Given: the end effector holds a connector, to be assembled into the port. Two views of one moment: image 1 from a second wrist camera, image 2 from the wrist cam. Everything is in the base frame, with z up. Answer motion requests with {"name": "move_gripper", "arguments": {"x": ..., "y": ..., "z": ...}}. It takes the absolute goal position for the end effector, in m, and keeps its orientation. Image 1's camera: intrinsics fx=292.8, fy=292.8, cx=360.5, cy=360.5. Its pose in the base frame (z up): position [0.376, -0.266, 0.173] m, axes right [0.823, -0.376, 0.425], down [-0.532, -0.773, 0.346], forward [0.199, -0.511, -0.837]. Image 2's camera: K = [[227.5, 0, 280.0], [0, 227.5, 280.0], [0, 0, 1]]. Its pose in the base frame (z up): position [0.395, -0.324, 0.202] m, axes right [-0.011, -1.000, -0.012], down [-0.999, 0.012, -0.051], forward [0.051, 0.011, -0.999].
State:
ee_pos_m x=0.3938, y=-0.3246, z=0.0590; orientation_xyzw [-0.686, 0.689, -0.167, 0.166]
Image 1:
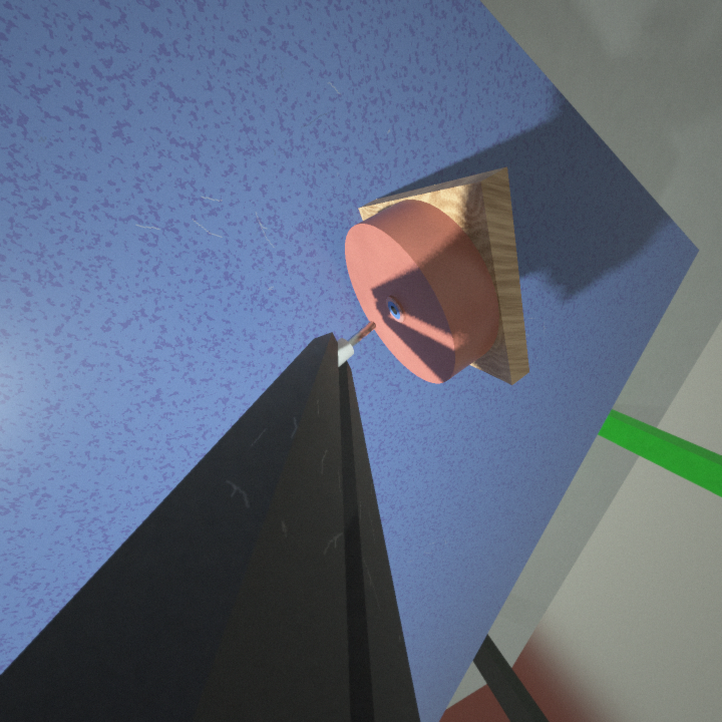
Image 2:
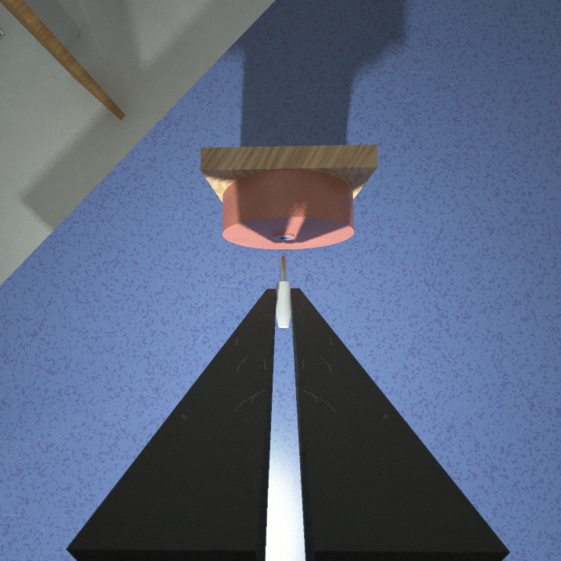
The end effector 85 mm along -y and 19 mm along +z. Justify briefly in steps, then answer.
Now at x=0.3938, y=-0.3246, z=0.0590
Move by x=0.0000, y=-0.0850, z=0.0190
x: 0.3938 + 0.0000 = 0.3938
y: -0.3246 - 0.0850 = -0.4096
z: 0.0590 + 0.0190 = 0.0780
Answer: {"name": "move_gripper", "arguments": {"x": 0.3938, "y": -0.4096, "z": 0.0780}}
